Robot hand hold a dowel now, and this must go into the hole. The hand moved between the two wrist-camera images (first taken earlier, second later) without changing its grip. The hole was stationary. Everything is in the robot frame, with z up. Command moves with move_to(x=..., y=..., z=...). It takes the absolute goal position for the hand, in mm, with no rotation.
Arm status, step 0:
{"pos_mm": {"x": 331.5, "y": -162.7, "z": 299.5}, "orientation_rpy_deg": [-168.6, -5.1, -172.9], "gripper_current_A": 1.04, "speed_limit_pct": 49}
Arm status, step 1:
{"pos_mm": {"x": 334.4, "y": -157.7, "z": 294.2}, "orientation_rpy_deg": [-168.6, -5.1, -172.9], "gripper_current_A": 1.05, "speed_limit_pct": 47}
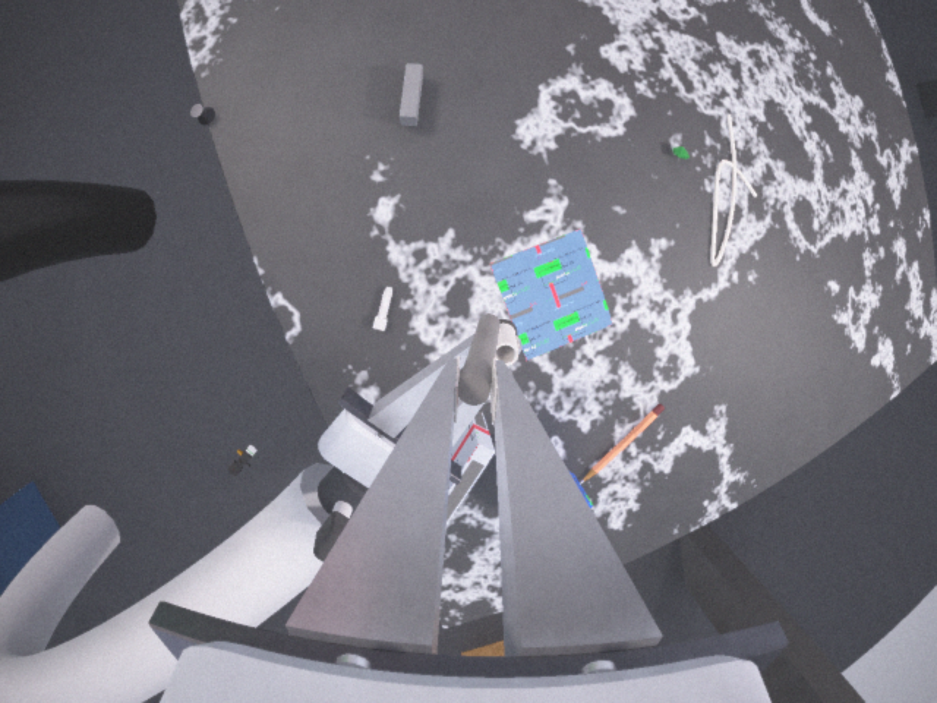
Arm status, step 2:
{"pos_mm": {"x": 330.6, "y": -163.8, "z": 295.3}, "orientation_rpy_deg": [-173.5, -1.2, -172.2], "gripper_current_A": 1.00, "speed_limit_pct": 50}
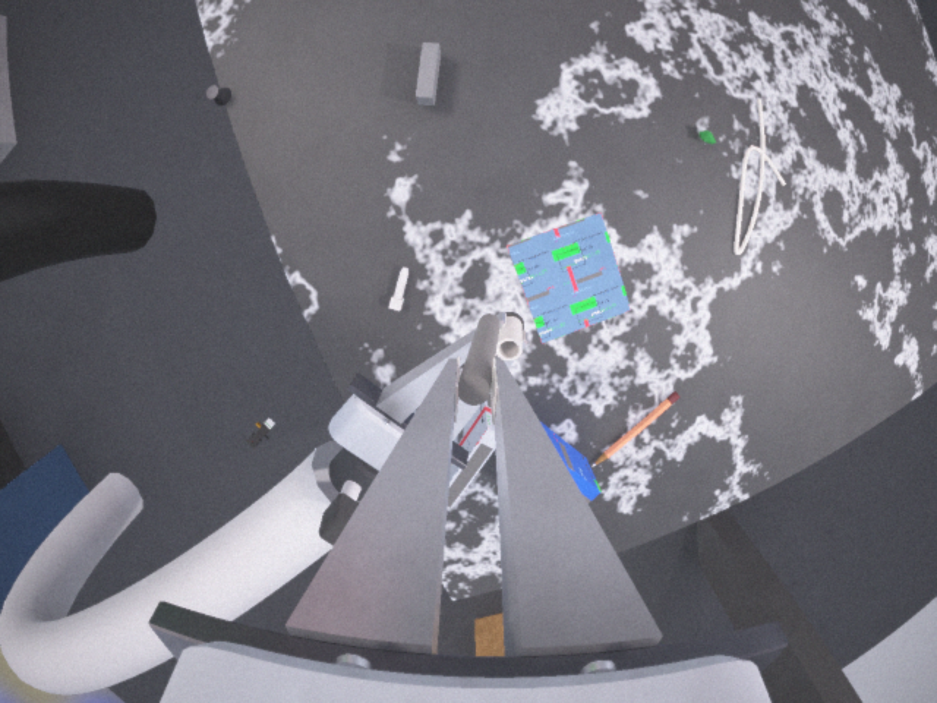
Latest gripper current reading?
1.00 A
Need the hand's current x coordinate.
330.6 mm
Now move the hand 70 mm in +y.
move_to(x=330.6, y=-93.8, z=295.3)
